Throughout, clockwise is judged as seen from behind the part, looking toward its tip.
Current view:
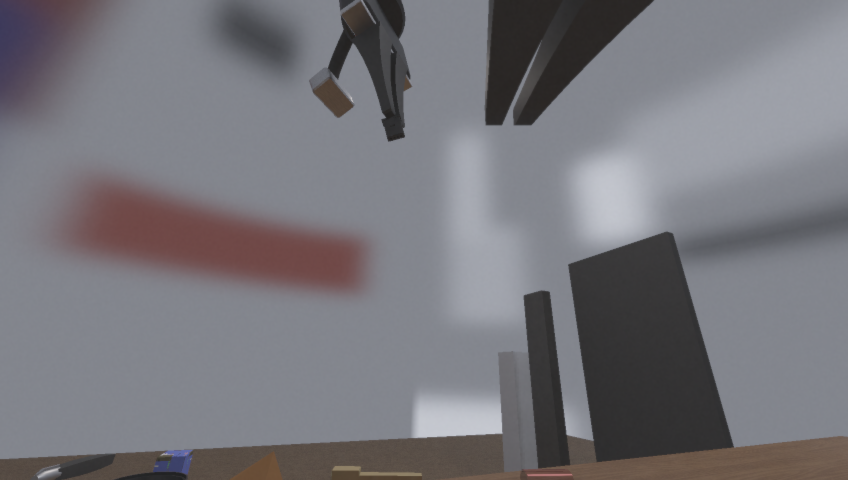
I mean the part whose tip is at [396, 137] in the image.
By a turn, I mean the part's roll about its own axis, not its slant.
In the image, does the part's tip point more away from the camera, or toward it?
Toward
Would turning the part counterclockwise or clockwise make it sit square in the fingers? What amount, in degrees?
Clockwise, 18.4°
